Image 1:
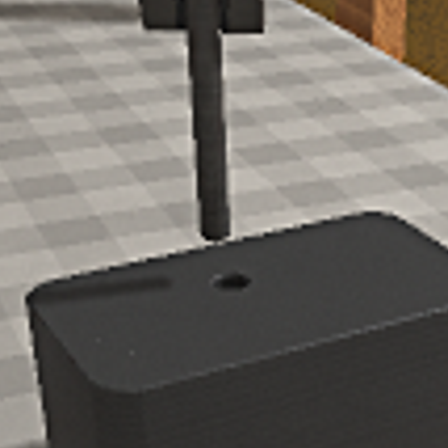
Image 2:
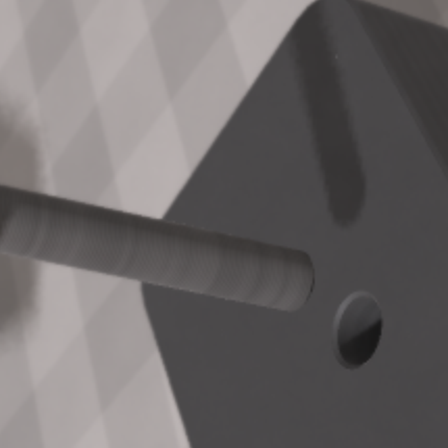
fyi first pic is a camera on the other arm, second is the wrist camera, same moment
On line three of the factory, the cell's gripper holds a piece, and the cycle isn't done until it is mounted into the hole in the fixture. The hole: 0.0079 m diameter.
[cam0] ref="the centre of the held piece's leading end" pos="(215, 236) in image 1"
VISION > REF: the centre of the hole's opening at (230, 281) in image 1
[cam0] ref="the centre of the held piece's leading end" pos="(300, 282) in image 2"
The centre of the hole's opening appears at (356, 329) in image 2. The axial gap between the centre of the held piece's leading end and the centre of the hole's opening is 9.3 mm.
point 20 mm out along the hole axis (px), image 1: (227, 192)
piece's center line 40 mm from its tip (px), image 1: (204, 43)
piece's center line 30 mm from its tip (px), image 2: (48, 228)
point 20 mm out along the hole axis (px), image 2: (204, 297)
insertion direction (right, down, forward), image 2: [0.86, 0.20, 0.46]
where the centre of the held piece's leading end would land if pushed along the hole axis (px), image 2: (369, 297)
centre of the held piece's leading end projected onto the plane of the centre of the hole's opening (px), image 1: (217, 276)

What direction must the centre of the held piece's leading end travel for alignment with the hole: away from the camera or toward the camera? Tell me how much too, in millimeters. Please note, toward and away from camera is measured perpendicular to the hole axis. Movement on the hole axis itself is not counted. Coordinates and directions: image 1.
toward, 3 mm

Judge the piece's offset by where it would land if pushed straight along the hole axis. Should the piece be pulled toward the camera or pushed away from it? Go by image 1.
pulled

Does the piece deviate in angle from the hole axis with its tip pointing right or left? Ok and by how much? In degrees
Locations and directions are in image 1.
right, 1°

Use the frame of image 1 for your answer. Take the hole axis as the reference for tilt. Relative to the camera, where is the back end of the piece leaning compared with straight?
Toward the camera

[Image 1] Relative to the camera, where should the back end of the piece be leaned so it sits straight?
Away from the camera
